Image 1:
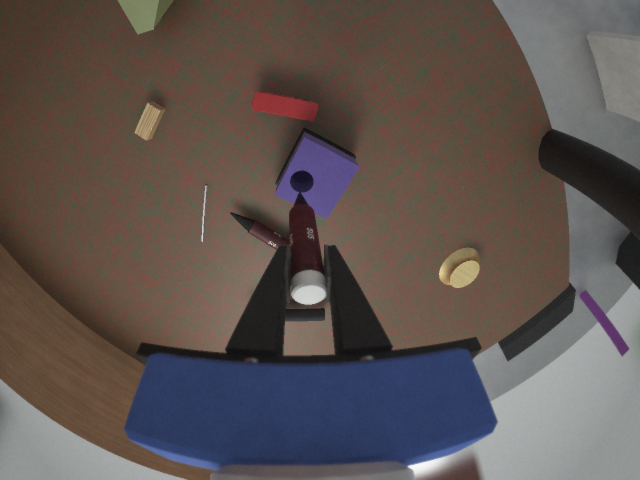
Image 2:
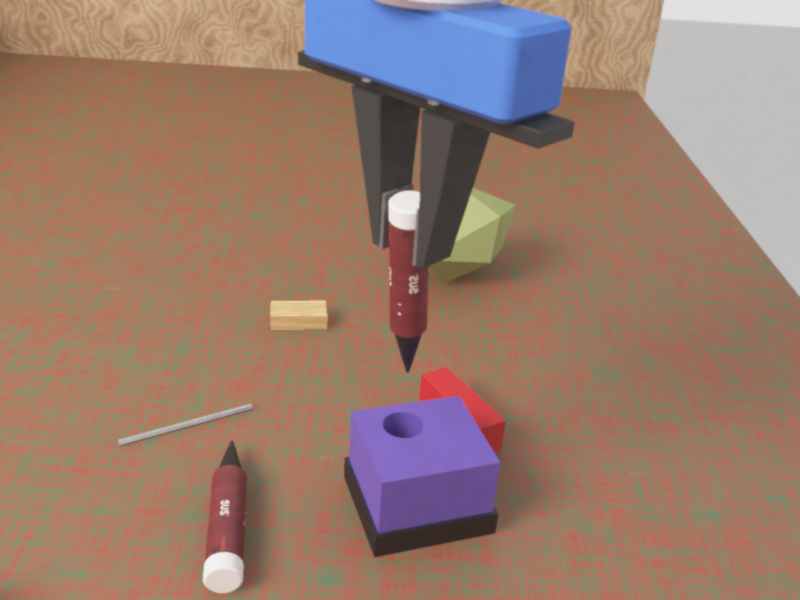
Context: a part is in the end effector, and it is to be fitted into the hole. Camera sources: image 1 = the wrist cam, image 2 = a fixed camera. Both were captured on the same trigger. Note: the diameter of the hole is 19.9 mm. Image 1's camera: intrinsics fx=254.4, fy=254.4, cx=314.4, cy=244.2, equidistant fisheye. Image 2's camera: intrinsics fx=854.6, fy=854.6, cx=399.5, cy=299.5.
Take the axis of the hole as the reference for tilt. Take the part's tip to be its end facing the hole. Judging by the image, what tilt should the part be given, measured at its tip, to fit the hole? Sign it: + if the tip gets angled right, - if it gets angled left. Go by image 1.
4°
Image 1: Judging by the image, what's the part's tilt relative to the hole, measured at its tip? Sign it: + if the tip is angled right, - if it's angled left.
-4°
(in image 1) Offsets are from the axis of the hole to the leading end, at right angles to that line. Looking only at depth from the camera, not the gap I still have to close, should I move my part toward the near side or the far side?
Toward the far side.
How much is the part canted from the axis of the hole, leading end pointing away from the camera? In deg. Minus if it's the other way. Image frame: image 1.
-8
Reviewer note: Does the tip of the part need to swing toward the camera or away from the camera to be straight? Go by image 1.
The tip needs to swing 8° away from the camera.
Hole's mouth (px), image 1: (301, 181)
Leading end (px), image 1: (299, 193)
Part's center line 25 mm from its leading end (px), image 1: (301, 212)
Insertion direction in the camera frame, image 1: [-0.03, -0.55, 0.83]
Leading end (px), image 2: (407, 371)
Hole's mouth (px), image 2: (403, 424)
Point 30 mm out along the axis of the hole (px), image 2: (407, 373)
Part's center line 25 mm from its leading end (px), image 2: (408, 330)
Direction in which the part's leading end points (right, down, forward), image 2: [0.00, 0.78, 0.62]
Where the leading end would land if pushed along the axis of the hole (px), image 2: (403, 422)
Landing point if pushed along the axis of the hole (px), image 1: (300, 180)
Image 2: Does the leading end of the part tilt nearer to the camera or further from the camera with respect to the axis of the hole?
Further
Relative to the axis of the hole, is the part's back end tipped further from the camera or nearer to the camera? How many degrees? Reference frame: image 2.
8° nearer
